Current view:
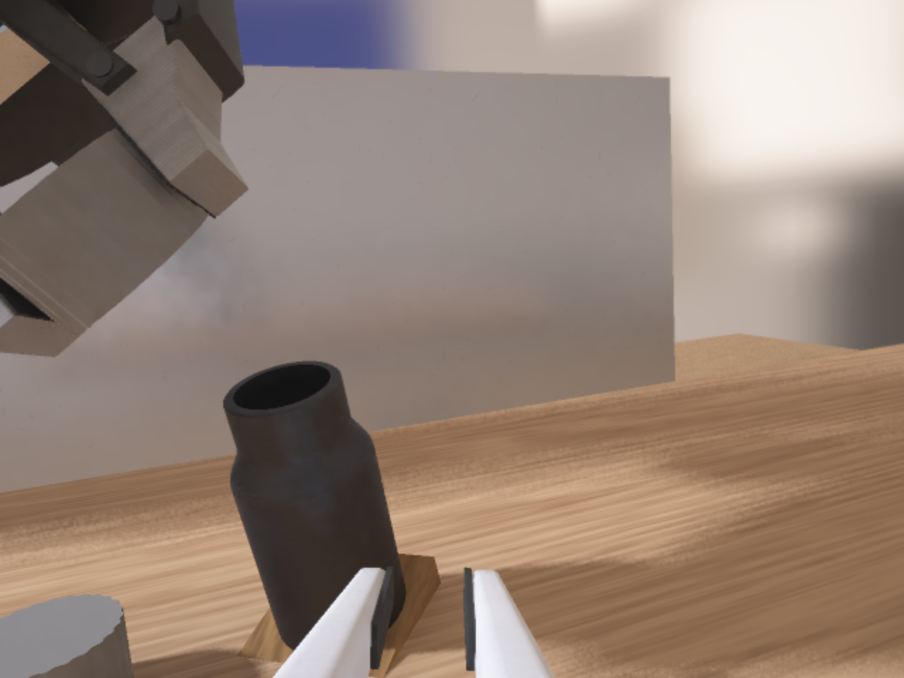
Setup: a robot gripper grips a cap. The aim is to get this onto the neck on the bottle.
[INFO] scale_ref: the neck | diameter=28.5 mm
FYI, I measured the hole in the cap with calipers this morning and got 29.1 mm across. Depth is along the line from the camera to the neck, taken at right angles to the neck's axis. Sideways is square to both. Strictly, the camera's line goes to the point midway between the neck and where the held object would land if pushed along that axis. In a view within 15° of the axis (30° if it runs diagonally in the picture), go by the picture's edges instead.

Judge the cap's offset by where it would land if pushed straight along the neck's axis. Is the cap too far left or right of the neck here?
left

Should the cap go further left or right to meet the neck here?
right

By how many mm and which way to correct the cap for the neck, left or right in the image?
20.7 mm right

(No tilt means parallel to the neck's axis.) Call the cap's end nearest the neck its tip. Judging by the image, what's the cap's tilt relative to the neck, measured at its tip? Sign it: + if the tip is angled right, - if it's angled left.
29°

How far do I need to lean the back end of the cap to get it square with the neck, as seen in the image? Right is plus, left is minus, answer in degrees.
29°

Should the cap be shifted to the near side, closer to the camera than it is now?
No
